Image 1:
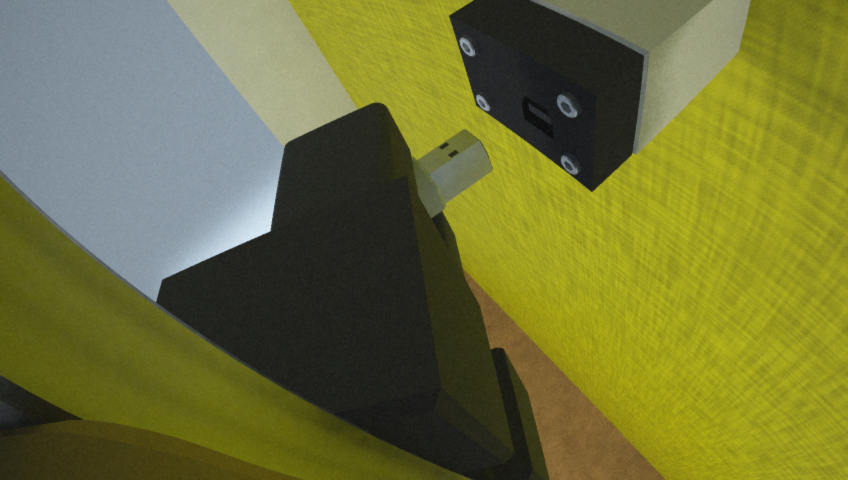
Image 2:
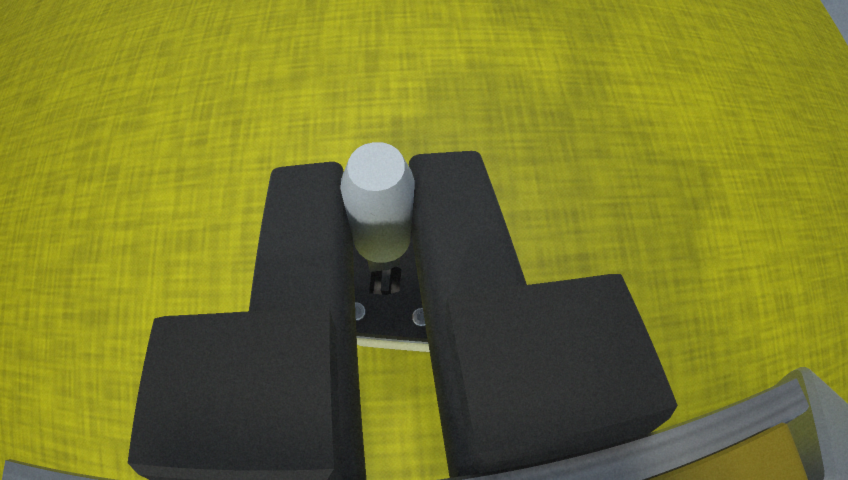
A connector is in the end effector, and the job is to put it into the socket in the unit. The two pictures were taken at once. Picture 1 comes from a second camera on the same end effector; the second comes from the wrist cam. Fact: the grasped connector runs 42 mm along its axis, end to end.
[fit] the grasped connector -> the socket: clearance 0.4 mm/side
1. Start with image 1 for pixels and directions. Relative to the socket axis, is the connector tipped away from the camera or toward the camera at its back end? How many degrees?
Away, 2 degrees

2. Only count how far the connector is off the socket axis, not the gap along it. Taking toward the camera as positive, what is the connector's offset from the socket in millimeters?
-1.7 mm

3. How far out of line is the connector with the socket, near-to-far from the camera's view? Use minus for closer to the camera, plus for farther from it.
+1.7 mm

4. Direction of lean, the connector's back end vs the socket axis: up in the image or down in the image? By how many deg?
Up, 4 degrees

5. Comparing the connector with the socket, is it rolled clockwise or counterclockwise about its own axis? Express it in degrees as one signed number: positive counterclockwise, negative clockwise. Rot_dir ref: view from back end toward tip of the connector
+11

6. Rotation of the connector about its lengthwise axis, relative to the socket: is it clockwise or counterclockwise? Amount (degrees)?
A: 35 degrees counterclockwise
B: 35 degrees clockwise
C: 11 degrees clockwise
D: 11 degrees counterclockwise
D
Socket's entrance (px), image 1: (537, 116)
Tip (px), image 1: (477, 147)
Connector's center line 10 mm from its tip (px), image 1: (436, 175)
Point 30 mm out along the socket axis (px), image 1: (422, 207)
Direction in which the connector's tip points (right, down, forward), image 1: [0.82, -0.57, 0.06]
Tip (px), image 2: (383, 254)
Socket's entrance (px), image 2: (385, 278)
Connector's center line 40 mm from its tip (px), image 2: (376, 171)
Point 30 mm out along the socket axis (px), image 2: (377, 248)
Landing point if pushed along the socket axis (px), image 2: (386, 267)
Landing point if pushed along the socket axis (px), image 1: (526, 109)

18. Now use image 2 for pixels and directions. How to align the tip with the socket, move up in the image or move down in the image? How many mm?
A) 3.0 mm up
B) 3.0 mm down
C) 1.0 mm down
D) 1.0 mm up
B

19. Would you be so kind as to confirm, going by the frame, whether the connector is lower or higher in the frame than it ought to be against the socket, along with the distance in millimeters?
Higher, 3.0 mm
